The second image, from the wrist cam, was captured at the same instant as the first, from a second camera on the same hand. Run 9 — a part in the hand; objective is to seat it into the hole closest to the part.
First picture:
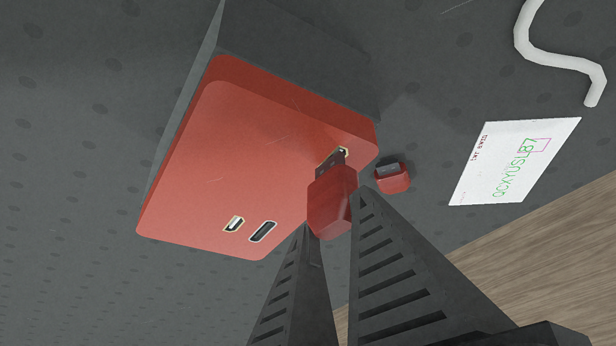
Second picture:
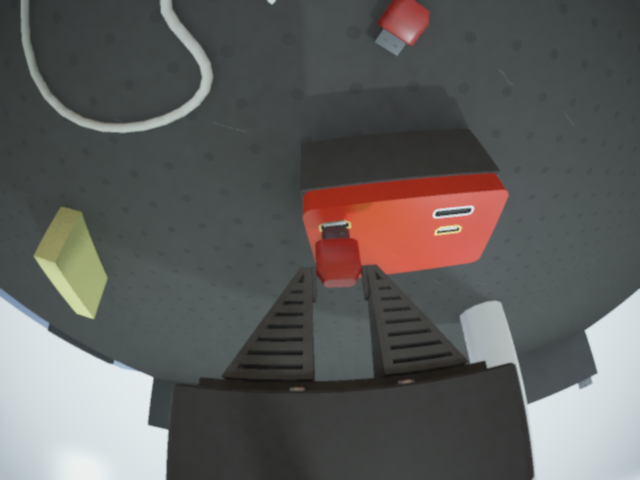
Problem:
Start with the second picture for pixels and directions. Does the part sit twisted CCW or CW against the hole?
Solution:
It sits twisted 7.6° CW.
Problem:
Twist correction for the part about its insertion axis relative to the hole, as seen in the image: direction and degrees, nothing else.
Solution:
counterclockwise 7.6°
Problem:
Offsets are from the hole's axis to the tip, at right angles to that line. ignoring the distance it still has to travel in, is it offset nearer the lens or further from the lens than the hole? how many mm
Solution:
further from the lens, 1 mm
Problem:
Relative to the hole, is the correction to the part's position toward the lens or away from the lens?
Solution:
Toward the lens
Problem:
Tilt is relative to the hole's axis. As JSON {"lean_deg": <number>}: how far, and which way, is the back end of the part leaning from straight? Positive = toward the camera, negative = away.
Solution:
{"lean_deg": -2.6}
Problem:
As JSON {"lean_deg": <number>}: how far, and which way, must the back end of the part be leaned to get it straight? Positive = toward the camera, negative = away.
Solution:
{"lean_deg": 2.6}
